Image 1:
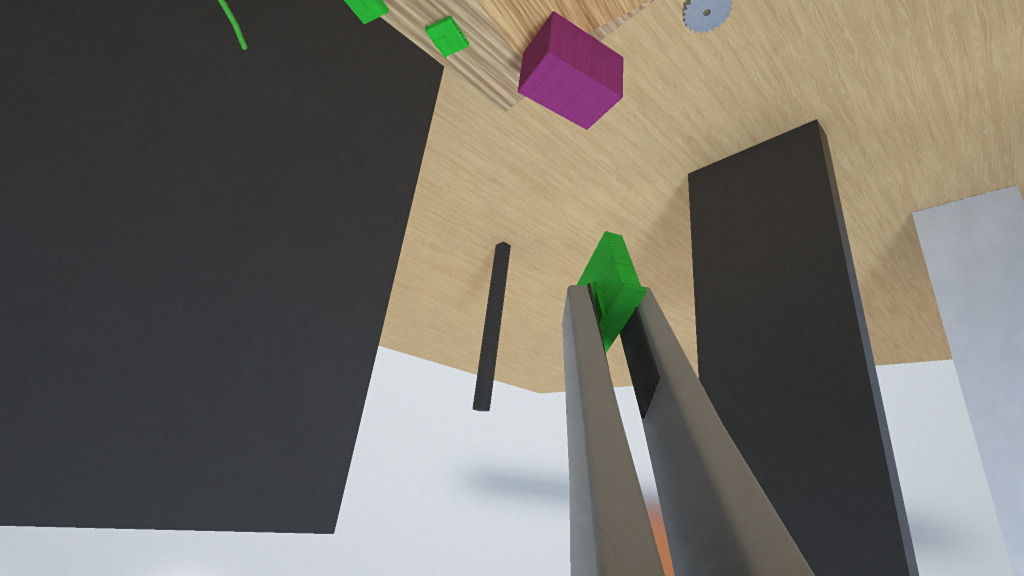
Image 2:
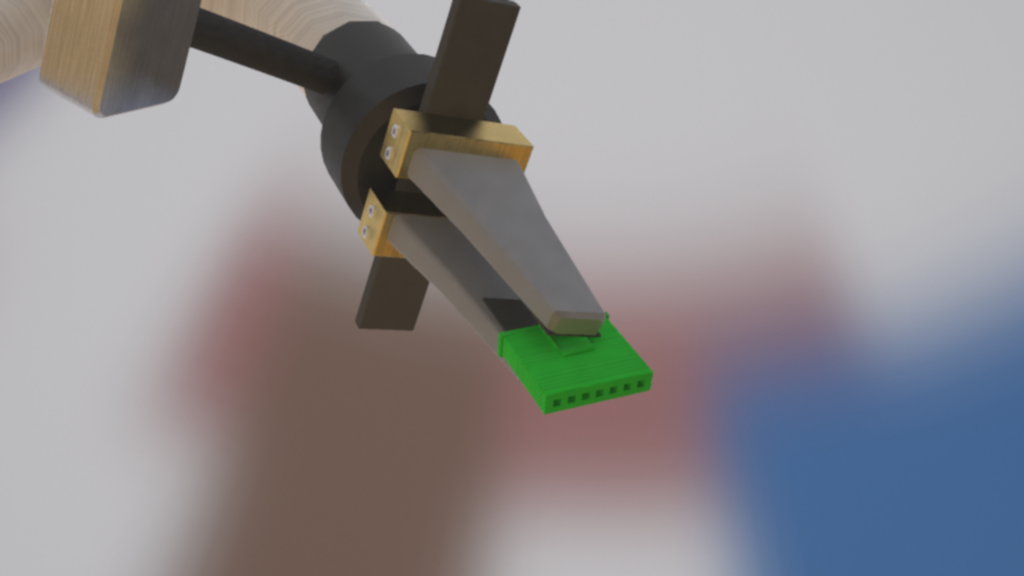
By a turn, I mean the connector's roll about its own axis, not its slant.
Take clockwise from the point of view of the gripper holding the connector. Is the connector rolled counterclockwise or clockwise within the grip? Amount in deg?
15° clockwise
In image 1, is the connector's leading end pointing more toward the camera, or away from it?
Away
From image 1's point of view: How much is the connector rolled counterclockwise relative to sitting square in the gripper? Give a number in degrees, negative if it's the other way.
-15
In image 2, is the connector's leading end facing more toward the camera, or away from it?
Toward
